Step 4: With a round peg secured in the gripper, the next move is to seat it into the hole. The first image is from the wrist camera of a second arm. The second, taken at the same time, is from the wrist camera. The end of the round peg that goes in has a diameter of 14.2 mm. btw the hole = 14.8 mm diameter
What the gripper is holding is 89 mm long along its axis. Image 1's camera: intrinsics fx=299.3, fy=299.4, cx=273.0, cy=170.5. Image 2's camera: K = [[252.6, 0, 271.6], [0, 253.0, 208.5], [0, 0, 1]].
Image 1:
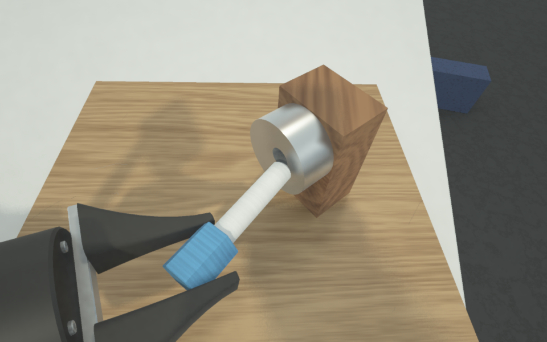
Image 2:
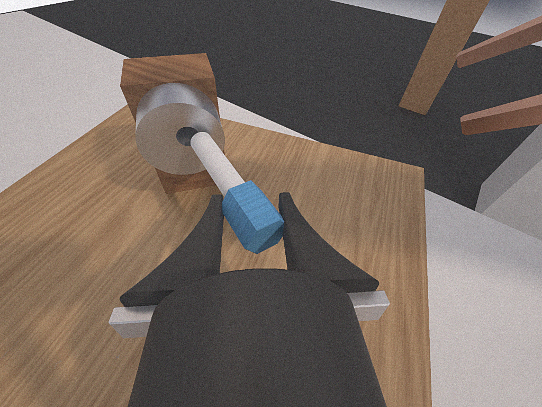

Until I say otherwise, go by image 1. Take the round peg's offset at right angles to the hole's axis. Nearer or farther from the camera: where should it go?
farther

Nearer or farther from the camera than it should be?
nearer

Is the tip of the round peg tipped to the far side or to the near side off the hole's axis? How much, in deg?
far side, 7°

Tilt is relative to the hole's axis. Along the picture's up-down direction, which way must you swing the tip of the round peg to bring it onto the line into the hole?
Downward

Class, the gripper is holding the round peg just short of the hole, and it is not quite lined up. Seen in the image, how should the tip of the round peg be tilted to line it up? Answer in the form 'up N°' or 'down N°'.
down 13°
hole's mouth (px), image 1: (279, 157)
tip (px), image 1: (283, 168)
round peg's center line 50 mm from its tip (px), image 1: (231, 224)
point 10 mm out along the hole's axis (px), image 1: (267, 165)
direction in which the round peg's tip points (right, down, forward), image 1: [0.59, -0.63, 0.51]
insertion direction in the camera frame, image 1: [0.77, -0.48, 0.41]
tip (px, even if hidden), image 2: (199, 139)
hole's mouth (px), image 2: (188, 136)
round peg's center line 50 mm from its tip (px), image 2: (233, 187)
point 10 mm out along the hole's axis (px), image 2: (189, 145)
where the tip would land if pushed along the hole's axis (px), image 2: (199, 137)
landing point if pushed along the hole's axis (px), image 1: (286, 166)

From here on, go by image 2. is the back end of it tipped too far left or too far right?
right
